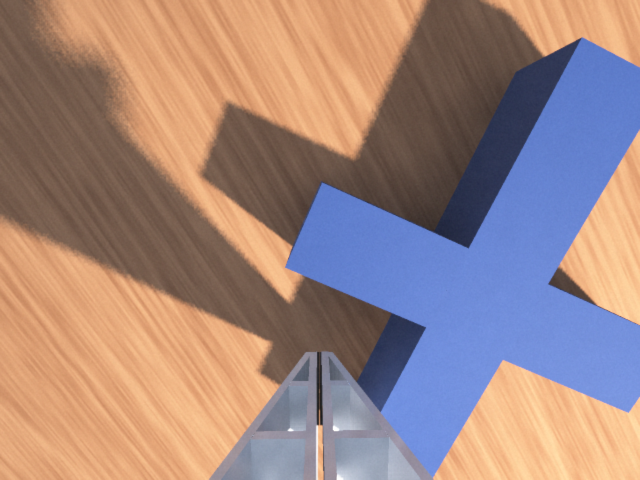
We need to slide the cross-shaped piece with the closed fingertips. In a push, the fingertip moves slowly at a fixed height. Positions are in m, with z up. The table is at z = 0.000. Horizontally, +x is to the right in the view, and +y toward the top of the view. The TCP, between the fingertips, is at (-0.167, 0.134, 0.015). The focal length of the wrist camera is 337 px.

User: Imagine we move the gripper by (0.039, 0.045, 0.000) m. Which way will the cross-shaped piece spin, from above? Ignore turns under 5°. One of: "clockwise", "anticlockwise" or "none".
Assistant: clockwise

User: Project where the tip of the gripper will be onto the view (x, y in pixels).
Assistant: (430, 253)
